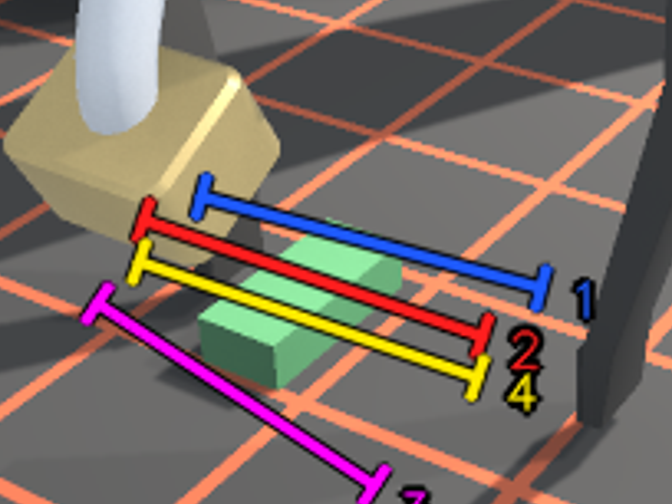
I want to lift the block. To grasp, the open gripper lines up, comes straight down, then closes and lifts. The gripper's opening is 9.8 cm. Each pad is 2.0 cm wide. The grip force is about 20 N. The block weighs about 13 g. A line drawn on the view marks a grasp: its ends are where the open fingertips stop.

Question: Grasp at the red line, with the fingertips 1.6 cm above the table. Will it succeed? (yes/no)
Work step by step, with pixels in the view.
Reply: Open fingertips: (143, 220) and (482, 336)
Way in: clear.
Between the pads: nothing. They close 0.3 cm short of it.
Answer: no
